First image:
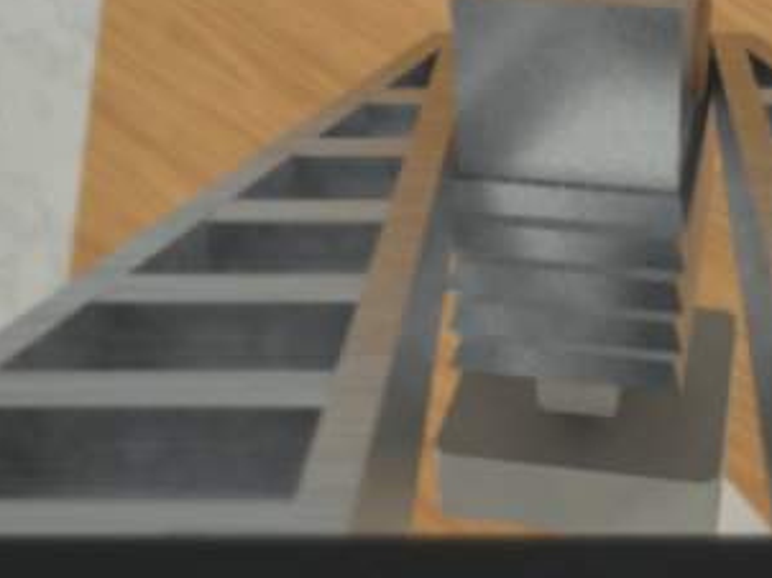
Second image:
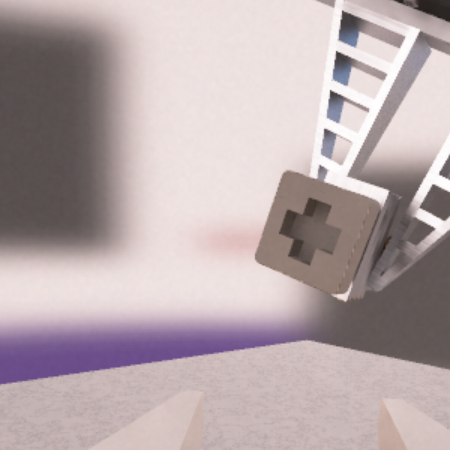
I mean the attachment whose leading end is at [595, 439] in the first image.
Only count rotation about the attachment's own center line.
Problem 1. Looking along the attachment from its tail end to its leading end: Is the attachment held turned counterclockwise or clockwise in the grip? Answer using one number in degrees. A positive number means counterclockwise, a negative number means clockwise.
-9
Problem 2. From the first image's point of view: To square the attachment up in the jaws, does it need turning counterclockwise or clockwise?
Counterclockwise
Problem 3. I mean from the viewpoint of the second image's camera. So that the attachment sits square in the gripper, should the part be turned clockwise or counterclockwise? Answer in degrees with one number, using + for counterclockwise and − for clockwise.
-9
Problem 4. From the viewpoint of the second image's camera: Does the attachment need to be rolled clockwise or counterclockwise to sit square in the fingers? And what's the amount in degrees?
9 degrees clockwise
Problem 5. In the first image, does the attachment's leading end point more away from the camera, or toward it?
Away
